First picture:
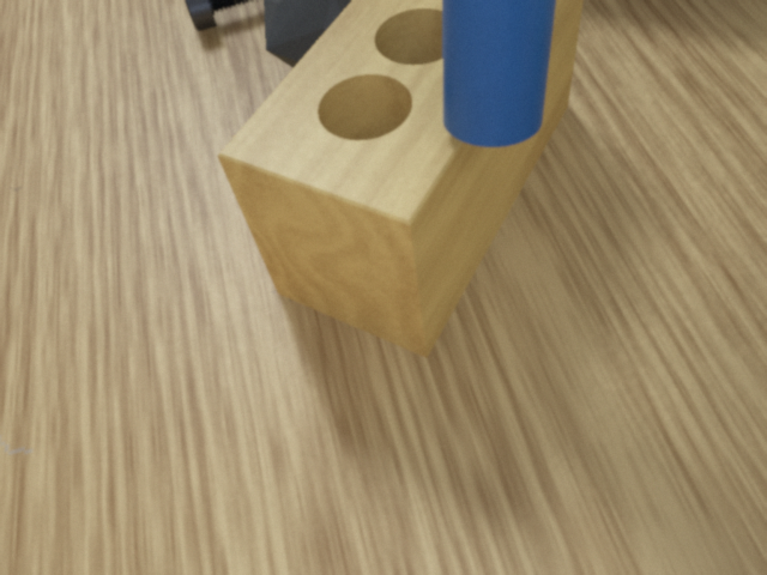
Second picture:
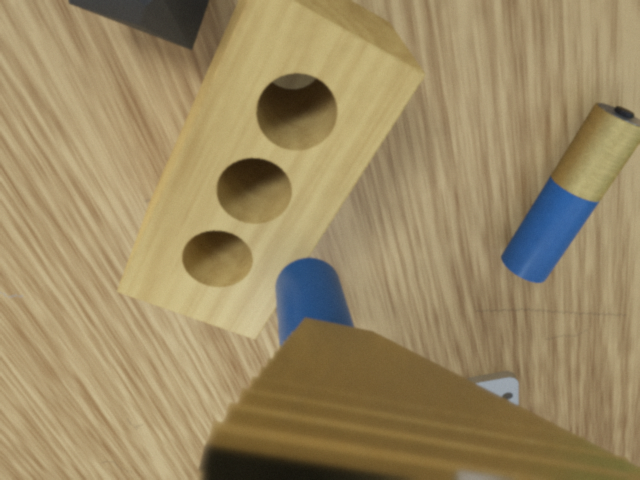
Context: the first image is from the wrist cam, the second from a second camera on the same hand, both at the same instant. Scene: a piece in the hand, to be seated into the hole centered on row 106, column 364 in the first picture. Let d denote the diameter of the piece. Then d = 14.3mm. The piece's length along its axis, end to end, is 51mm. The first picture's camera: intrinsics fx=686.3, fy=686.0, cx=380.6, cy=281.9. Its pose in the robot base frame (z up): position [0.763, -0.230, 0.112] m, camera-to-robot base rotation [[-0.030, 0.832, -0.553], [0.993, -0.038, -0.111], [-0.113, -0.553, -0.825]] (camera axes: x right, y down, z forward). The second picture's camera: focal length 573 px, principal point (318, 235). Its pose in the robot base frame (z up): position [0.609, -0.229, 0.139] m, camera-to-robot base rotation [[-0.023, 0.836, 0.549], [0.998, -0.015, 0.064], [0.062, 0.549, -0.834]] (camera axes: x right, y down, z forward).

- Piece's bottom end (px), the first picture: (492, 121)
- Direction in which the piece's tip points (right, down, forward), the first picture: [0.07, 0.70, 0.71]
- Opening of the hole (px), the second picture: (217, 259)
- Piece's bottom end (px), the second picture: (307, 286)
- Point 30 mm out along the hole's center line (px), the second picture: (202, 363)
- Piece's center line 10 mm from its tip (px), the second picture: (312, 309)
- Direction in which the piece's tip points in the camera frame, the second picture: [-0.10, -0.38, 0.92]
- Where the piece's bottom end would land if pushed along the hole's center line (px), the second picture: (307, 282)
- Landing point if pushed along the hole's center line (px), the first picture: (491, 128)
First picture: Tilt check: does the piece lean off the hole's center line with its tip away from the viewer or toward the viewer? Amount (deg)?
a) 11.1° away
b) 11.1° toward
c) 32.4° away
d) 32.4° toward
b
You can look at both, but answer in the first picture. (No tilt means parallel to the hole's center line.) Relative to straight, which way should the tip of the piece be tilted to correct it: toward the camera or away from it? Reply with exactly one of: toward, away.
away
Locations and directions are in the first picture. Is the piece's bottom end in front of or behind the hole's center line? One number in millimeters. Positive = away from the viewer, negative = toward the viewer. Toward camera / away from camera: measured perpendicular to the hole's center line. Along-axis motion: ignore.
-7.5
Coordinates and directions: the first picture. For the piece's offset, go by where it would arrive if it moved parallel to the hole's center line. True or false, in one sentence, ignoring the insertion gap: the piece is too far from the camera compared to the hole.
False, it is not too far from the camera.
